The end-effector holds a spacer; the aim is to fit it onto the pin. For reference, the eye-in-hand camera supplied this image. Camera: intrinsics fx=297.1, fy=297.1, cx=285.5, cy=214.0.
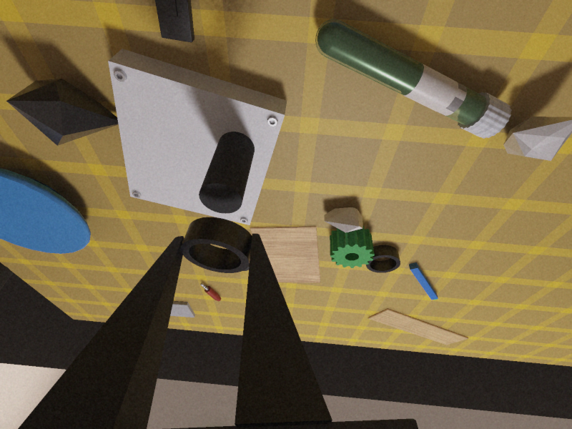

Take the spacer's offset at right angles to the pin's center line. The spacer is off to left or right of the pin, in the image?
Right

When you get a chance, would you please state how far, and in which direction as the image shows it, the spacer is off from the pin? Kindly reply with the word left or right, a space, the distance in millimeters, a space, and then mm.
right 5.5 mm

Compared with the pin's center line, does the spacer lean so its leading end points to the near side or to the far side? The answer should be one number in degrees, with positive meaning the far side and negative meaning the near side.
-5

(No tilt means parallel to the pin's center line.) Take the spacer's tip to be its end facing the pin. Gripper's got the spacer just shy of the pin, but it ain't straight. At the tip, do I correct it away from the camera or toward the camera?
Away
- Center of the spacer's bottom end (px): (221, 236)
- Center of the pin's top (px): (220, 199)
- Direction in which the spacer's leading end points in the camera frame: [0.13, -0.80, 0.59]
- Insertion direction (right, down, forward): [0.08, -0.75, 0.66]
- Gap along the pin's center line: 22.7 mm
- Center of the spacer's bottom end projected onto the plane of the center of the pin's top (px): (231, 201)
